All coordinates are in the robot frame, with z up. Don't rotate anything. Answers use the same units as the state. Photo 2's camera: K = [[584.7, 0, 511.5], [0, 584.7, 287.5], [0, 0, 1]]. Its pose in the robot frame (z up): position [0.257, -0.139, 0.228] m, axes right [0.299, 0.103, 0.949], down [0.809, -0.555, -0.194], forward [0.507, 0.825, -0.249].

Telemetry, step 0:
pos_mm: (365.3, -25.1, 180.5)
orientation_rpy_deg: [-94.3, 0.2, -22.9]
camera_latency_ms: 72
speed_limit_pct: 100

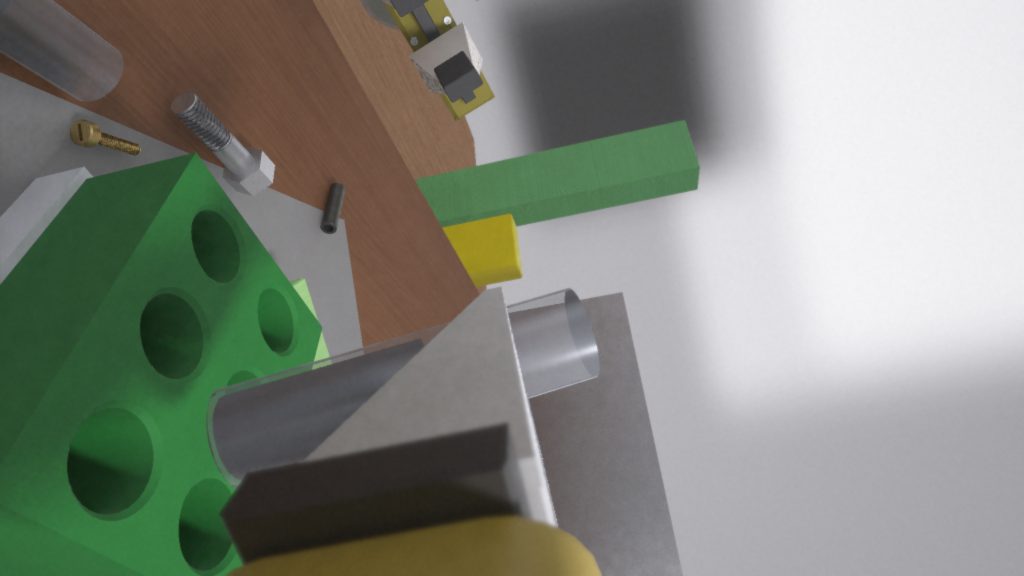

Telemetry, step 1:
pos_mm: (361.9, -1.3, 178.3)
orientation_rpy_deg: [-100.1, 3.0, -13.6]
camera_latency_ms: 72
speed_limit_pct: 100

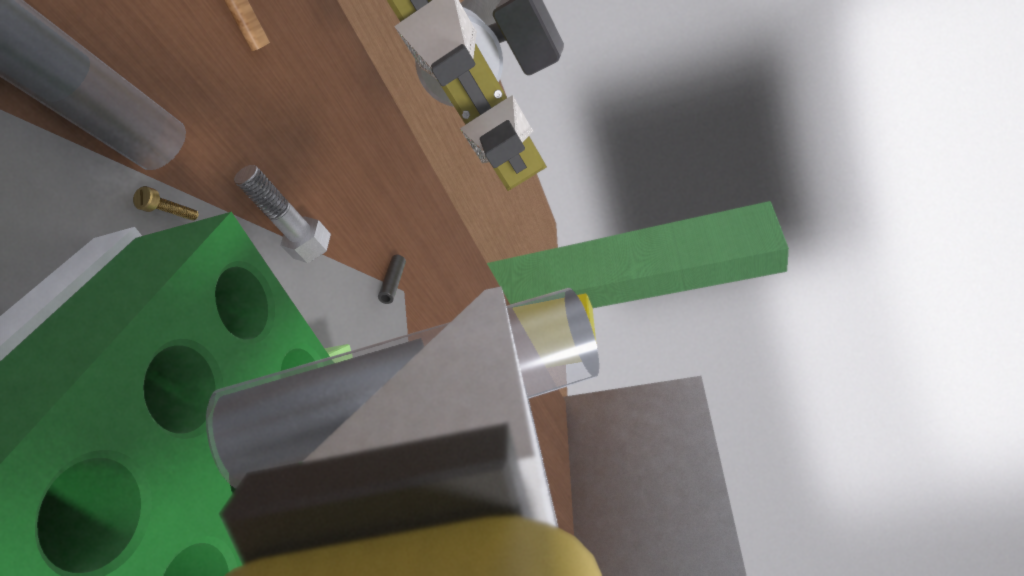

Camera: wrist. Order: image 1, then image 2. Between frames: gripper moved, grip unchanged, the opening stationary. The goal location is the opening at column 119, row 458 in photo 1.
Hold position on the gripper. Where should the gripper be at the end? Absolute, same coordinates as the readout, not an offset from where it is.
(361.9, -1.3, 178.3)

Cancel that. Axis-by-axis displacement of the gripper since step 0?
(-3.4, 23.8, -2.2)
